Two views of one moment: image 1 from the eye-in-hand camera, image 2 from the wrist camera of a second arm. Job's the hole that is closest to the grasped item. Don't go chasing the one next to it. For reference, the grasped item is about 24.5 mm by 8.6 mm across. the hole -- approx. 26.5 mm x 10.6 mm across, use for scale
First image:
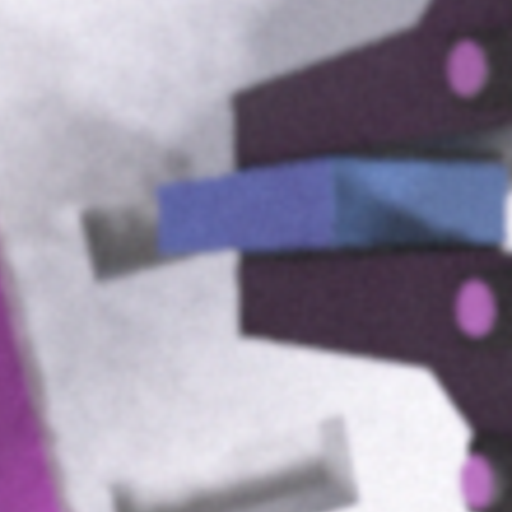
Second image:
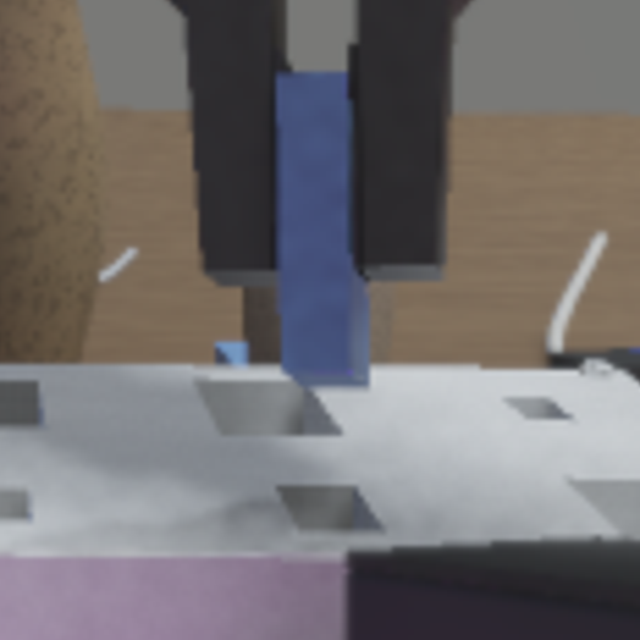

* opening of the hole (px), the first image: [175, 224]
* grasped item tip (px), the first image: [239, 219]
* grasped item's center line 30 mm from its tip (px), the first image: [381, 206]
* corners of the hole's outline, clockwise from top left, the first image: [77, 211], [253, 165], [270, 236], [95, 284]
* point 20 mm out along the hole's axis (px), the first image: [214, 228]
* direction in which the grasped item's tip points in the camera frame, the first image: [-0.39, 0.04, 0.92]
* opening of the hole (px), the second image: [327, 507]
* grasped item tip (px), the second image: [326, 381]
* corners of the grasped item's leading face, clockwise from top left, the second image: [280, 373], [351, 372], [370, 388], [304, 389]
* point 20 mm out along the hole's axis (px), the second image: [332, 350]
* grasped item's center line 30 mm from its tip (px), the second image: [322, 148]
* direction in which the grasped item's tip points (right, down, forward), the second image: [0.00, 0.99, -0.13]
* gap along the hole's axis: 15 mm
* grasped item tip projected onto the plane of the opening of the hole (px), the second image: [323, 498]
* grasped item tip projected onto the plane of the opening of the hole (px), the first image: [207, 216]
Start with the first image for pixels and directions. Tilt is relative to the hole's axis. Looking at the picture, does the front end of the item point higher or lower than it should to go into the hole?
lower
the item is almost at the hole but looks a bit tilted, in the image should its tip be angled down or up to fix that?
its tip should be angled up.
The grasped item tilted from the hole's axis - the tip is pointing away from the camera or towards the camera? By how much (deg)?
towards, 14°
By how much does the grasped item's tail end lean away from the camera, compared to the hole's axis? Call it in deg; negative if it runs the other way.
14
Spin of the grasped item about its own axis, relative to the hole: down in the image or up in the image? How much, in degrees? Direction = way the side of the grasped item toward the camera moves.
up, 14°
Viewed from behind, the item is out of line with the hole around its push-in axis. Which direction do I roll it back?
Counterclockwise
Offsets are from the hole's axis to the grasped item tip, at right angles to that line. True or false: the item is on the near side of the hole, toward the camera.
False
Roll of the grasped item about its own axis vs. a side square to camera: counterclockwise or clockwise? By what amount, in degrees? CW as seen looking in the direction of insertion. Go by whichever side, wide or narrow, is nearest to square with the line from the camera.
clockwise, 4°
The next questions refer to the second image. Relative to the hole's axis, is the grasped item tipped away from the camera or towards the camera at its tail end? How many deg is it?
away, 15°
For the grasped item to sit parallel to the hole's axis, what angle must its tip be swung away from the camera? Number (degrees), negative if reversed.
15
